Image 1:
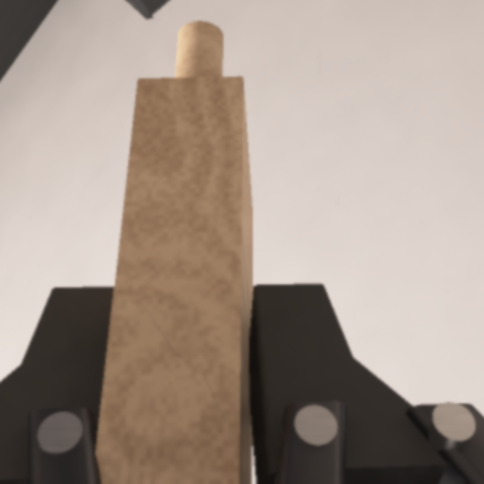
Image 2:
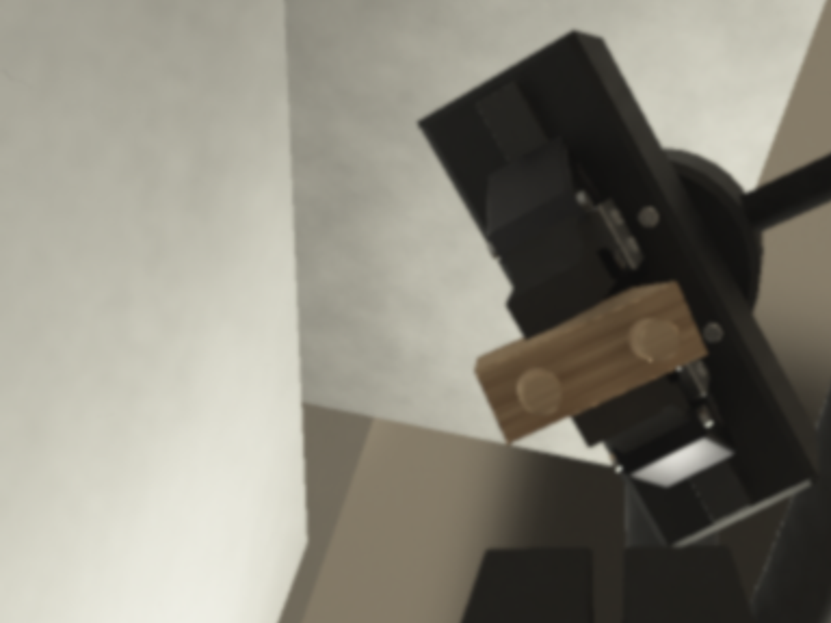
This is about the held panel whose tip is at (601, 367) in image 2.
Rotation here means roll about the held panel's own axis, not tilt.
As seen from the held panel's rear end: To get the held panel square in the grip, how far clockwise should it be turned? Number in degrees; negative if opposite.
6
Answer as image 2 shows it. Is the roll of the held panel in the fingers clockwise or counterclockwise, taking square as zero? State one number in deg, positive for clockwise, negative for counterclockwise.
6
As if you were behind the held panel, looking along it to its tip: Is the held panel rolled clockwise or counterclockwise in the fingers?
Counterclockwise
